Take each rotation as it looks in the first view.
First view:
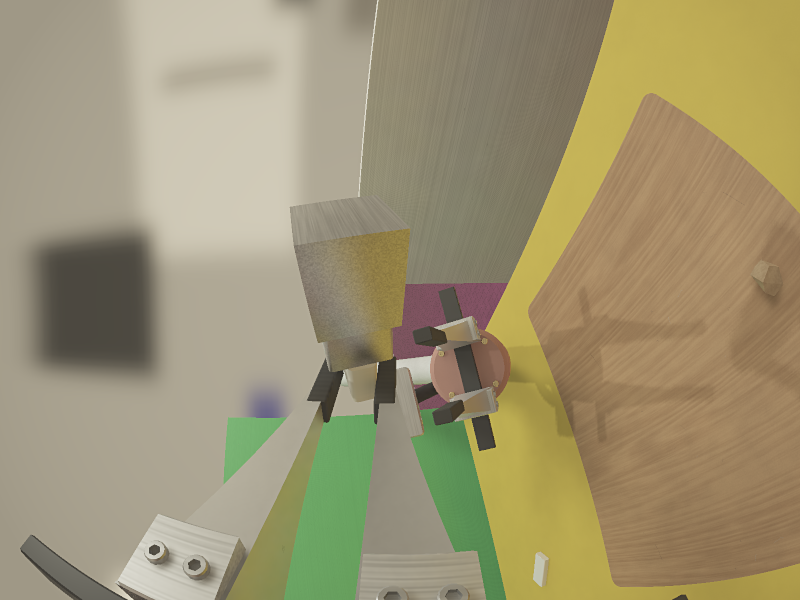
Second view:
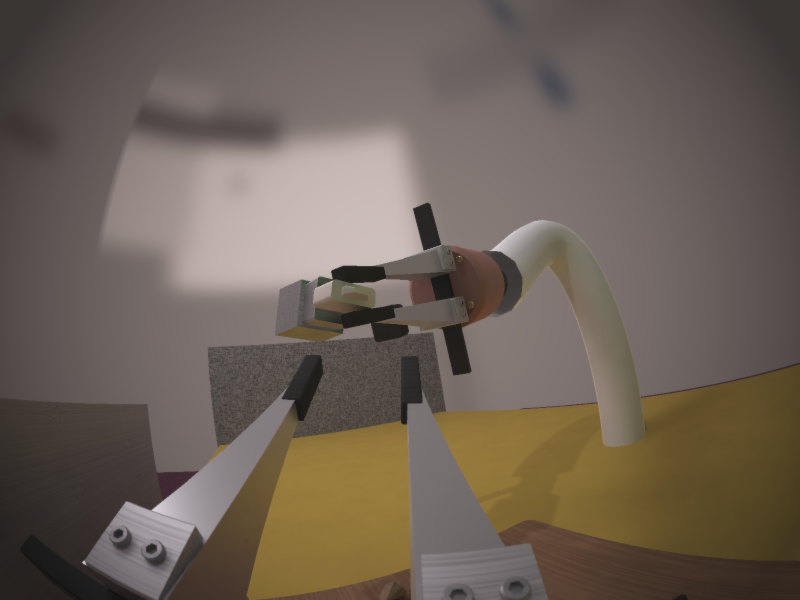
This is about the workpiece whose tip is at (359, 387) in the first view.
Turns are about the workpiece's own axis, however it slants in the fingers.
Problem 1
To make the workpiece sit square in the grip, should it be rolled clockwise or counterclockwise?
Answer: clockwise
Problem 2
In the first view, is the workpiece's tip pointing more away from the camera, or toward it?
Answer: away
